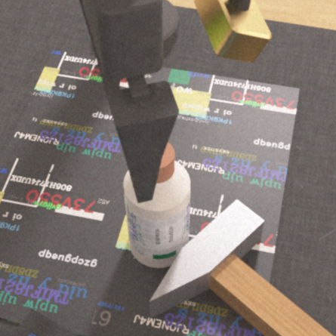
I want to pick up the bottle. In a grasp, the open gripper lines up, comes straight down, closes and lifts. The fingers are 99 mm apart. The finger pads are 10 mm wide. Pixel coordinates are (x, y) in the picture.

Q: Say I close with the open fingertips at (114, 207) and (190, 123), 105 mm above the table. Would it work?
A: Yes
